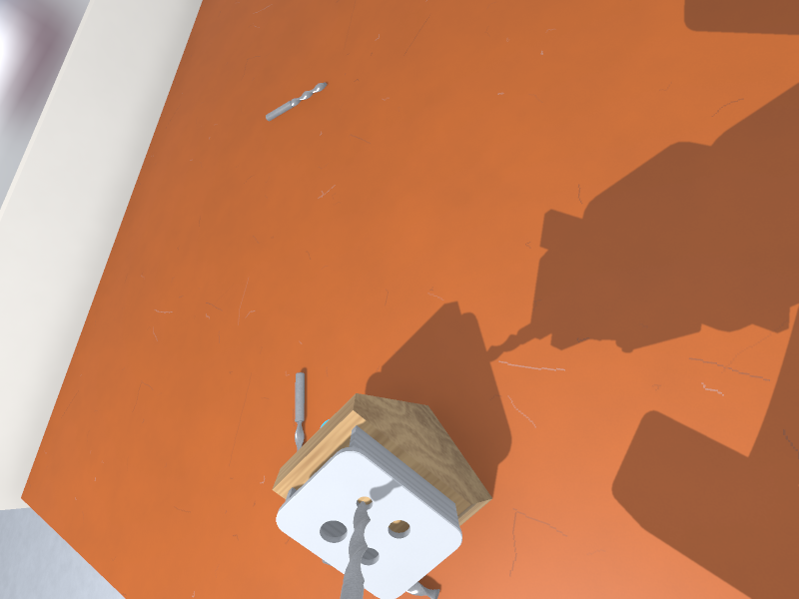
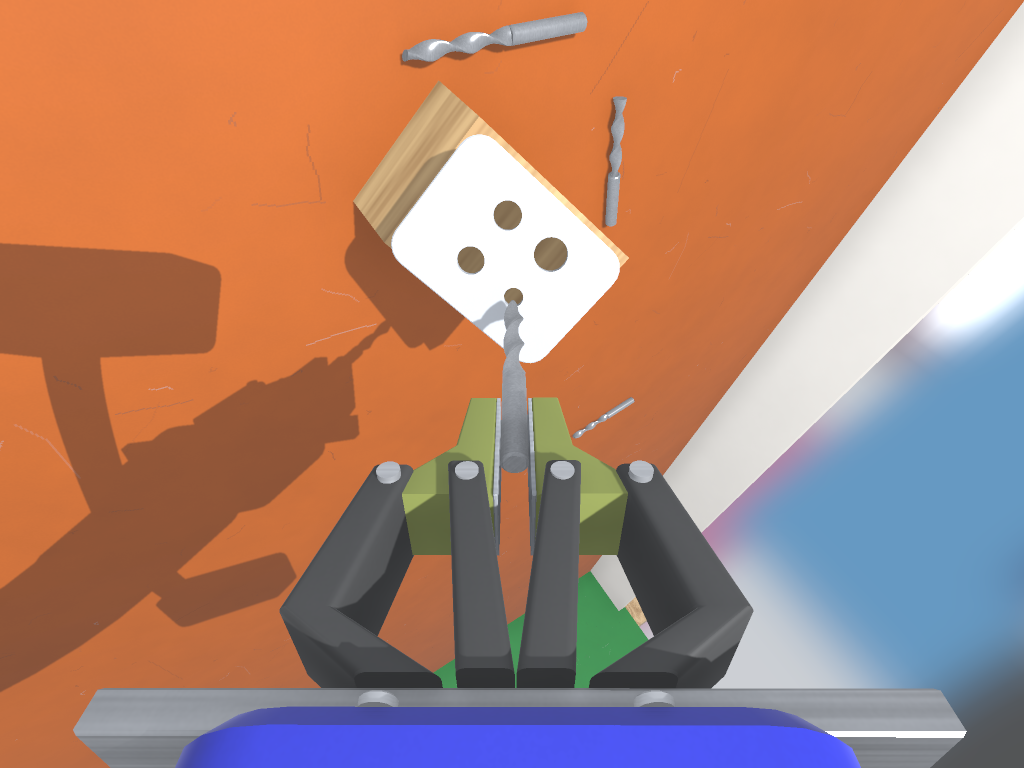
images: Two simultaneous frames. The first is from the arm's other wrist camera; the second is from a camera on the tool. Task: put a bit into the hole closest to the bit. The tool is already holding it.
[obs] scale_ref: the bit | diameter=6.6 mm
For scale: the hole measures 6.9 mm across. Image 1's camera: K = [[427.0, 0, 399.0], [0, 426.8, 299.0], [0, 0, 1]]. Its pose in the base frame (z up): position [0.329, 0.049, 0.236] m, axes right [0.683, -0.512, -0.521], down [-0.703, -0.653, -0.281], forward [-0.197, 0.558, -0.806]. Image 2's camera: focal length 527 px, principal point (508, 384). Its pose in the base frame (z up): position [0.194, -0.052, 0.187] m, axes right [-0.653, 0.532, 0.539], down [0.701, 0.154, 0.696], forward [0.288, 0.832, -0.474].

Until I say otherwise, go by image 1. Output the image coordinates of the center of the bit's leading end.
(363, 509)
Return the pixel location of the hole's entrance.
(364, 503)
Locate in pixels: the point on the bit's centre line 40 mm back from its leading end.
(353, 580)
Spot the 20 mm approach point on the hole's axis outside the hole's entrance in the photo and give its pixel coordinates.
(360, 543)
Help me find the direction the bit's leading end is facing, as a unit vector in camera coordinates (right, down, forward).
[-0.01, -0.05, 1.00]
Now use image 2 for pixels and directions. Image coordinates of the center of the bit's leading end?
(513, 308)
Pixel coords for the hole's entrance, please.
(513, 297)
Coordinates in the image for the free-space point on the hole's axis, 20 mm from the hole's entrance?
(513, 310)
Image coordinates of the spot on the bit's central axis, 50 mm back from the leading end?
(514, 393)
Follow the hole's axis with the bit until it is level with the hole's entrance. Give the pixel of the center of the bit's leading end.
(513, 304)
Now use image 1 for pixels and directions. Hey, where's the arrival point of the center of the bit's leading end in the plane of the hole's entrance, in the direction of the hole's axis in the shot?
(364, 498)
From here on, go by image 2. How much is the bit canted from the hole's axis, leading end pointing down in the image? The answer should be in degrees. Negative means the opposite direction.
-13
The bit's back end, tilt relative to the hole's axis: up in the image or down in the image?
Down
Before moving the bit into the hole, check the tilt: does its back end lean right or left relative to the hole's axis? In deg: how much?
Right, 1°
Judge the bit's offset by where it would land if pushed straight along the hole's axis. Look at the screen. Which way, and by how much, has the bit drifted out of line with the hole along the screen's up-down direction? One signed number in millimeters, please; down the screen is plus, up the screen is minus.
+2.6 mm
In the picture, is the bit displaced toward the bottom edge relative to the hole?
Yes
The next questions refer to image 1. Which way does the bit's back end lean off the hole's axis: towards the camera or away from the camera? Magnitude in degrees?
Towards, 13°
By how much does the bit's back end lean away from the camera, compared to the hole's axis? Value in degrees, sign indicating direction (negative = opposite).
-13
